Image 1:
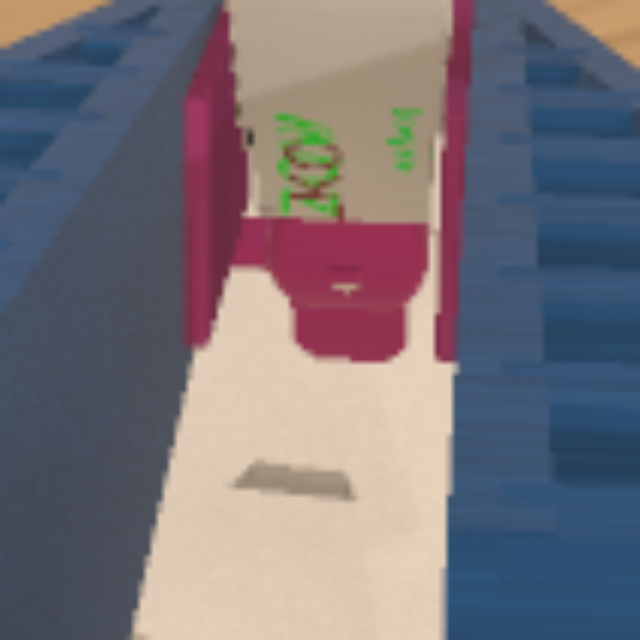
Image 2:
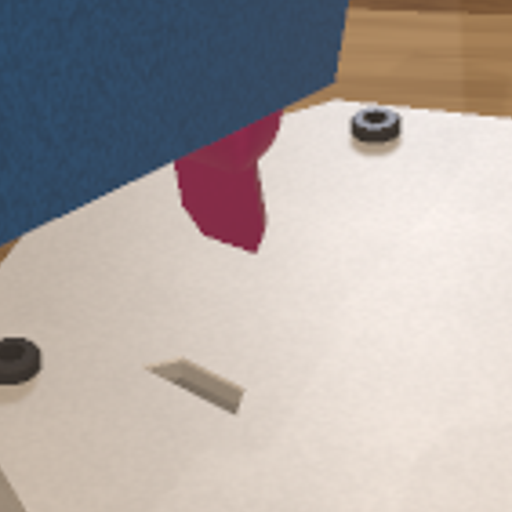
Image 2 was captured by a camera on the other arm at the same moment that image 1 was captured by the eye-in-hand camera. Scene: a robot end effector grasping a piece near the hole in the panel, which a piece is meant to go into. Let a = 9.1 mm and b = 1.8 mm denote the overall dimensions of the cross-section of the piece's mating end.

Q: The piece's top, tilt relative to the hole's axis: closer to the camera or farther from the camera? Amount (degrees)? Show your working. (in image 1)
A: If it were straight, the piece would be seen about 40° from end-on
It's seen about 35° from end-on
Its top leans 40 - 35 = 5° closer to the camera, so its leading end points farther from the camera
Answer: closer, 5 degrees
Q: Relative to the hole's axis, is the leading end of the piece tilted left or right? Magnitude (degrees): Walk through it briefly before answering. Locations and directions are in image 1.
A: Leading end at (351, 354)
30 mm back along its center line: (345, 112)
If it were straight, that would be at (361, 87)
The difference has a component of 15.5 px left
At about 14.05 px/mm, that's 15.5 / 14.05 = 1.1 mm
Its top leans asin(1.1 / 30) = 2° that way, so its leading end points right
Answer: right, 2 degrees
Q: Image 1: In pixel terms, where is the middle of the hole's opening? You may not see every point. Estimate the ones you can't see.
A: (295, 478)
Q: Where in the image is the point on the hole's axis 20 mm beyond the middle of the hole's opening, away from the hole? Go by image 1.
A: (295, 329)
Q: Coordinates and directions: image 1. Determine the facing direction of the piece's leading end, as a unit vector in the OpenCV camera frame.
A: [-0.05, 0.73, 0.68]
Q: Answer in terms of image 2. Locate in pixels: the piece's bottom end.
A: (233, 241)
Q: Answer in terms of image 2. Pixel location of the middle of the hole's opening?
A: (199, 381)
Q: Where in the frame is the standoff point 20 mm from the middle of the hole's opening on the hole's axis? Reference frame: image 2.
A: (182, 193)
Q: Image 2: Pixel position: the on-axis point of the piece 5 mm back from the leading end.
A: (225, 193)
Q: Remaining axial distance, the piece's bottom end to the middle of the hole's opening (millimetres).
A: 16.1 mm
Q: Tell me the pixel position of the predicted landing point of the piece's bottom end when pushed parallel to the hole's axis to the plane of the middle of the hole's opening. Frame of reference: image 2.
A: (245, 392)
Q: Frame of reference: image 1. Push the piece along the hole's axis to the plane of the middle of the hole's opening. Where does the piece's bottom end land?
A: (347, 472)
